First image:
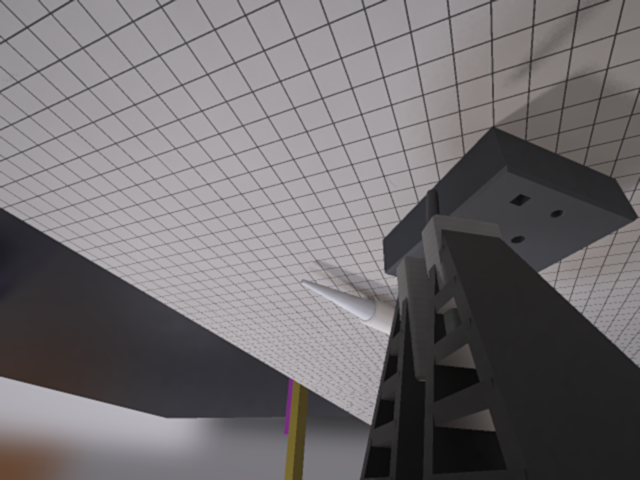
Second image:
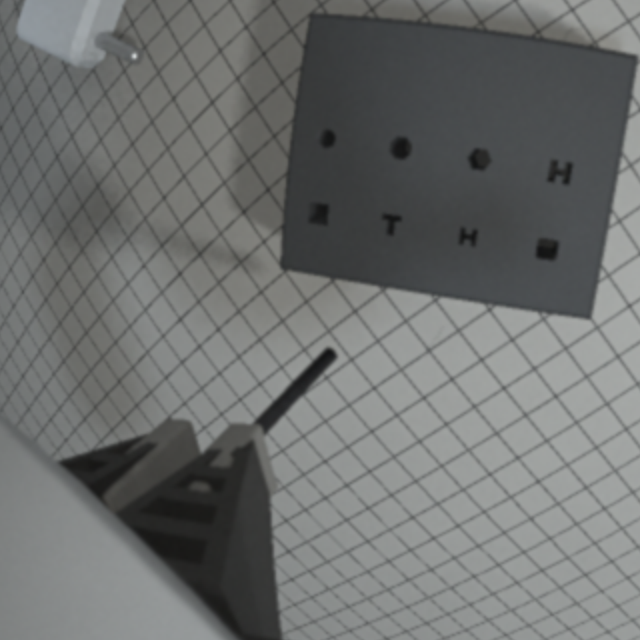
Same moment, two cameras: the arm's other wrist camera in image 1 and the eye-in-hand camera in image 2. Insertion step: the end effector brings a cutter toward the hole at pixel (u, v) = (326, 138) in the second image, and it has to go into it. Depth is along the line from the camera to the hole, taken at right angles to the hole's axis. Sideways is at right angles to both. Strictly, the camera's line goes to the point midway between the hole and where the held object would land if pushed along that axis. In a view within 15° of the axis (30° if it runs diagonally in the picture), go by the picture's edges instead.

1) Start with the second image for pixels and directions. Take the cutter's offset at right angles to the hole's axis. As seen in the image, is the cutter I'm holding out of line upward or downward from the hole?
downward

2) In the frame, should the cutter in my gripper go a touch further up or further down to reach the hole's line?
up

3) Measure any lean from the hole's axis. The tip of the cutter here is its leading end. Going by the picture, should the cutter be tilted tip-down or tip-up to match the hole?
tip-down

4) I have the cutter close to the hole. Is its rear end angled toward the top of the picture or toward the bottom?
Bottom

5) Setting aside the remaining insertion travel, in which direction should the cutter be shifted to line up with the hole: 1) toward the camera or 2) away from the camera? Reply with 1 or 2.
1

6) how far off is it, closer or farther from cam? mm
farther, 19.8 mm

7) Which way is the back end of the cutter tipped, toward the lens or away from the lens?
Away from the lens

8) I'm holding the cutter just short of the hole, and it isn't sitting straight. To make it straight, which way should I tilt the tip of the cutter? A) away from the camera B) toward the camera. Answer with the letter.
A

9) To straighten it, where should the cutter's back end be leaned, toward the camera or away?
It should be leaned toward the camera.
